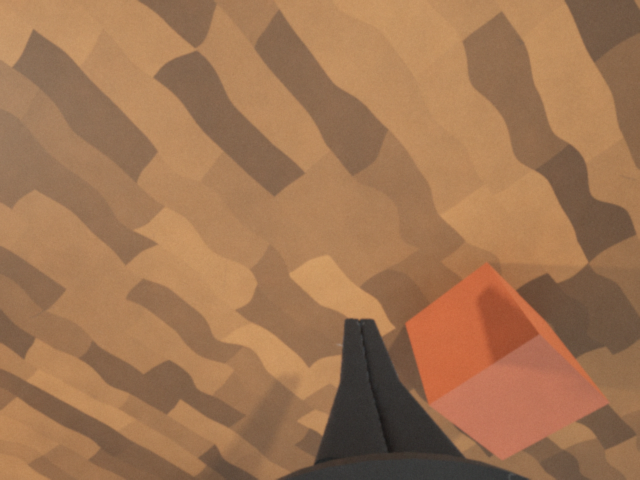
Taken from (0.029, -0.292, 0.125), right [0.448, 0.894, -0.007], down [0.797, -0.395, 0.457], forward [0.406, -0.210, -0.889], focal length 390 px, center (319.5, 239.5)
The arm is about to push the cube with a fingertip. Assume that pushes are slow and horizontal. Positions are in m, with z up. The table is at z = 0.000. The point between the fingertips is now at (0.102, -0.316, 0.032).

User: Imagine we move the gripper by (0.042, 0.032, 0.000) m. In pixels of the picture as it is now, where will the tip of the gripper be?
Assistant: (501, 380)

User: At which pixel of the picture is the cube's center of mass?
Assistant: (494, 357)

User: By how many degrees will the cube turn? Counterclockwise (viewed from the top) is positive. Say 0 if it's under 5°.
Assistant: 0

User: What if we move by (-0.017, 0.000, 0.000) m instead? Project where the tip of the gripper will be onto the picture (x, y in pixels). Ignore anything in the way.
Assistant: (334, 279)
